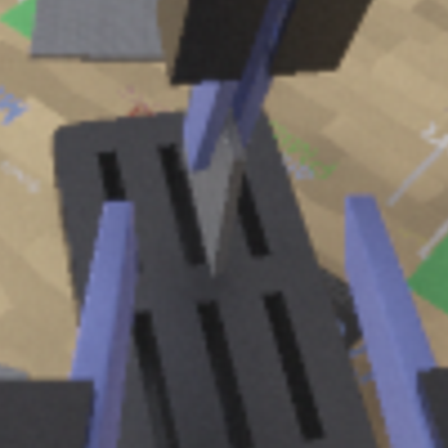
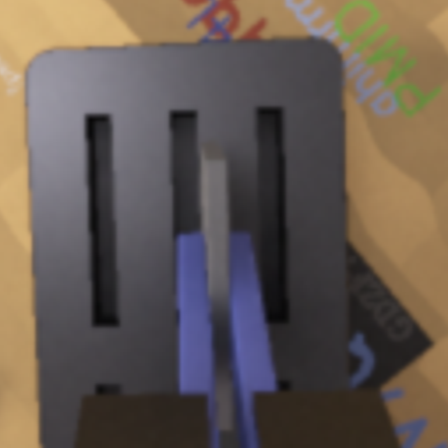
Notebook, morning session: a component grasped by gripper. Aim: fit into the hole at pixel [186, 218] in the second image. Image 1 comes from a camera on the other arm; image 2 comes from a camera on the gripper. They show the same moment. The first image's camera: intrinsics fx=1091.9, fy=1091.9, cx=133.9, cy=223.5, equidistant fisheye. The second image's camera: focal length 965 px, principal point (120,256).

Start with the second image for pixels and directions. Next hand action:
Tilt the component's rear end 6° up in the image, pivoting on its leading end. Shift the component 0.0047 m left and 0.0049 m up in the image. Then guide it straight in.
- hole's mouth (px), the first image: (181,202)
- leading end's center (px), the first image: (202,209)
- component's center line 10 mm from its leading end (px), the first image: (205,187)
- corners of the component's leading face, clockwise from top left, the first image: (182,149), (193,148), (223,273), (211,275)
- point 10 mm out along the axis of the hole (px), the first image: (182,177)
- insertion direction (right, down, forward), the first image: [-0.01, 0.63, 0.78]
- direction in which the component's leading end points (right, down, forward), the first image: [-0.03, 0.54, 0.84]
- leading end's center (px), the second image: (210,244)
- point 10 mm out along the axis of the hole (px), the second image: (186,220)
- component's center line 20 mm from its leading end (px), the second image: (213,263)
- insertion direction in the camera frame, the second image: [0.08, -0.07, 0.99]
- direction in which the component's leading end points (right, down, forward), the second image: [0.07, -0.17, 0.98]
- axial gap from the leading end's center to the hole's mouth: 0.0023 m
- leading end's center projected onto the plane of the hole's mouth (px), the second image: (210,244)
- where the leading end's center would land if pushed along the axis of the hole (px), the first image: (201,215)
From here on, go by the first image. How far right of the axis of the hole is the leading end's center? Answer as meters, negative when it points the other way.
0.0057
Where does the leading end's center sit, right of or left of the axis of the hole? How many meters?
0.0057 m right
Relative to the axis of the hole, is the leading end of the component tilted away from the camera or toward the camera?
away
